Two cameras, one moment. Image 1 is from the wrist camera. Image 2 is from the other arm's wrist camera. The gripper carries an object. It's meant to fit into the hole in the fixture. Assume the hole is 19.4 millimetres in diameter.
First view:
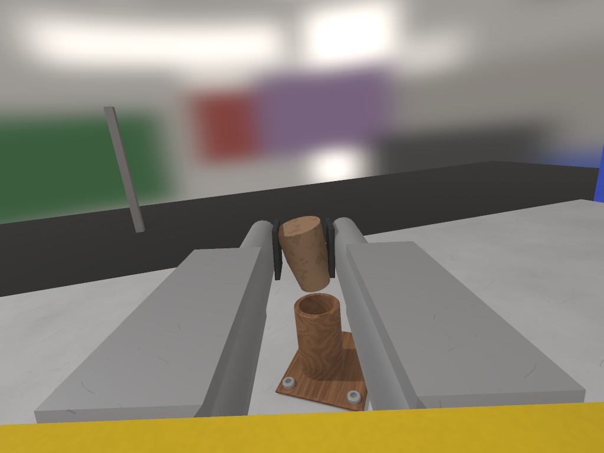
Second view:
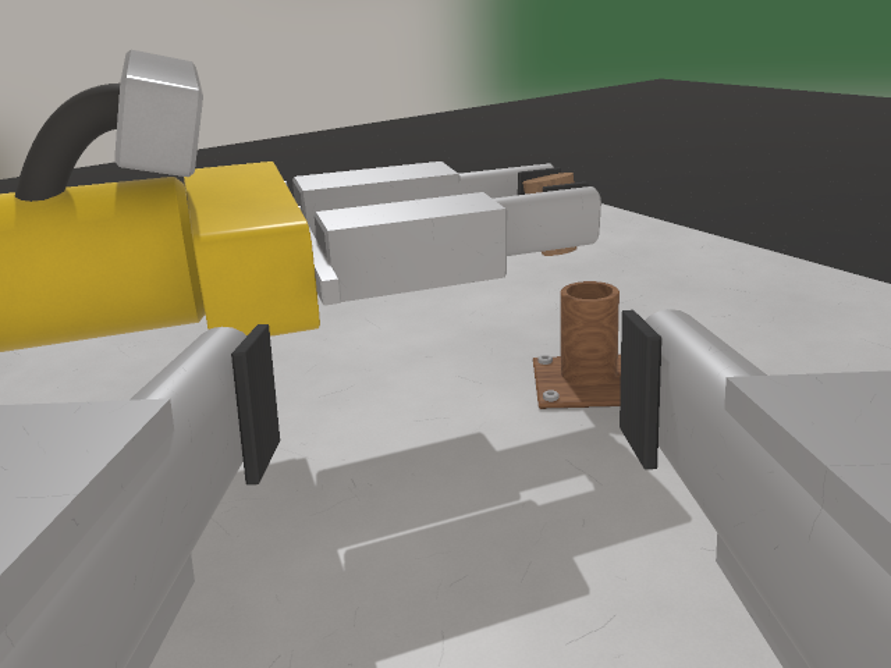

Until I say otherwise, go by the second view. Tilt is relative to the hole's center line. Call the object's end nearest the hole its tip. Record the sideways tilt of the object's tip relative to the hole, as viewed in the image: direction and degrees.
Right, 9°
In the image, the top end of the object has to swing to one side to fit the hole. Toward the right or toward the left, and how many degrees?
Toward the right, 9°
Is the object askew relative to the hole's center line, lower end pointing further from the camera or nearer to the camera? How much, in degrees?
7° nearer
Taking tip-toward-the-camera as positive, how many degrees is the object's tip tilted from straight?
7 degrees
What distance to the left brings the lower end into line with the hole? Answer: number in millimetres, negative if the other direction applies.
-12
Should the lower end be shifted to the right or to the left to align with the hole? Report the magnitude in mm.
12 mm right
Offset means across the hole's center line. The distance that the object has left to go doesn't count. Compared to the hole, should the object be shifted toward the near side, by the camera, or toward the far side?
Toward the far side, 6 mm.
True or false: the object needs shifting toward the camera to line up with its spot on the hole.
False
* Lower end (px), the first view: (315,283)
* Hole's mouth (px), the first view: (316,304)
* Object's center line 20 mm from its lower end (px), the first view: (304,246)
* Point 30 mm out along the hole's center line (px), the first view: (312,252)
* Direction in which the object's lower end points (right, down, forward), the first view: [0.27, 0.90, 0.35]
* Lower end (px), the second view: (559,251)
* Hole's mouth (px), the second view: (589,290)
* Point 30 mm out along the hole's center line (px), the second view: (590,222)
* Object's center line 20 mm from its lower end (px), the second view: (551,203)
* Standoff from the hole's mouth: 20 mm
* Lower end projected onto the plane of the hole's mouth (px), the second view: (559,296)
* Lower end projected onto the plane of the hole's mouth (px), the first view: (318,319)
